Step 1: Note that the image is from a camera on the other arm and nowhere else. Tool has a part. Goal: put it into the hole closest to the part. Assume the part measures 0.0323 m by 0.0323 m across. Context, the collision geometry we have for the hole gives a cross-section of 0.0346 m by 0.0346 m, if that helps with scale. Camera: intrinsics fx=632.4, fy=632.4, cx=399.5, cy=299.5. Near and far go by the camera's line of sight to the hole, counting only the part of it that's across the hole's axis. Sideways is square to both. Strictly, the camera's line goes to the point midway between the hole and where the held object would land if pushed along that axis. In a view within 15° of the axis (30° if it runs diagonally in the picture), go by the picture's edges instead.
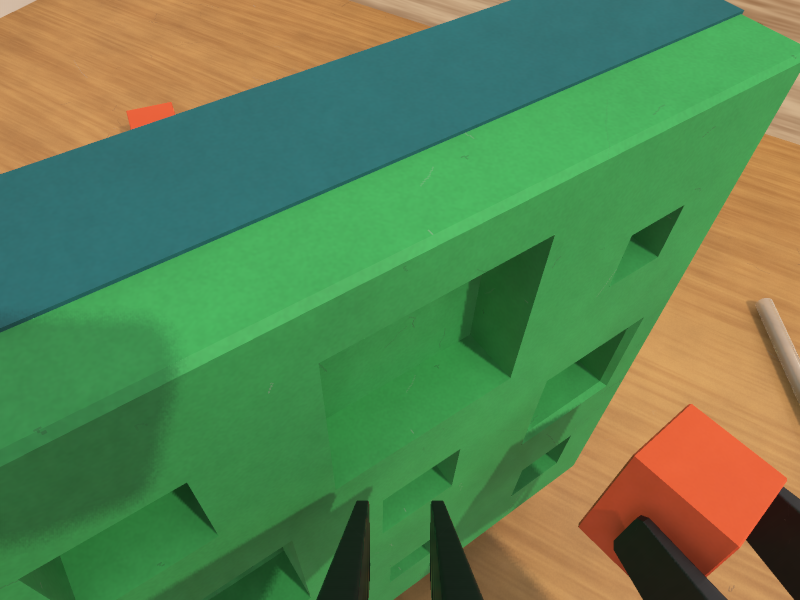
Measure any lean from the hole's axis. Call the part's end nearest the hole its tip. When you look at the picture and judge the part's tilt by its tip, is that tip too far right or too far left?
The tip is too far left.
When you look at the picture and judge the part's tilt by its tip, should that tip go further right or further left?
The tip should go further right.
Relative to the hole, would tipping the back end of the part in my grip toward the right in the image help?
No
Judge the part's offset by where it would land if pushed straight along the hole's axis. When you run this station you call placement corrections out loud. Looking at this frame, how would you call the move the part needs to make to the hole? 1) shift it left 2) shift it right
2
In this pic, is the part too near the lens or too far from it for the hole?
Too near
